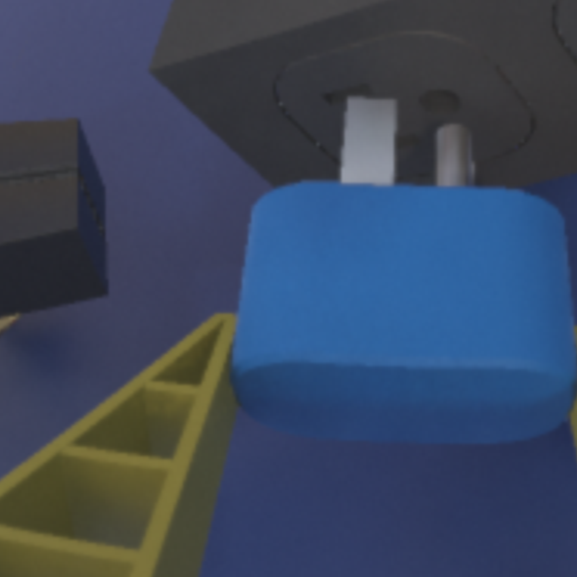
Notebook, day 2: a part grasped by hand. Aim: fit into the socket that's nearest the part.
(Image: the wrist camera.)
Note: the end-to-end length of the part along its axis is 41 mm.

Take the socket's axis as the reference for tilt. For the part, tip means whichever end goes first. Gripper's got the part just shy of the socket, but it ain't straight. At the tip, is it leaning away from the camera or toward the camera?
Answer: Away
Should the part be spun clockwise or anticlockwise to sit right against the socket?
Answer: anticlockwise
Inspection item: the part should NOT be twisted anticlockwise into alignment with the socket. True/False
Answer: False
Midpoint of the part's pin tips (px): x=410, y=131
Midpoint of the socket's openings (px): x=403, y=111
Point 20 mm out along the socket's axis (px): x=387, y=234
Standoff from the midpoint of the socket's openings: 4 mm
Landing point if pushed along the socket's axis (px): x=413, y=109
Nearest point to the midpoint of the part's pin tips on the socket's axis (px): x=400, y=133
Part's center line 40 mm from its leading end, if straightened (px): x=377, y=403
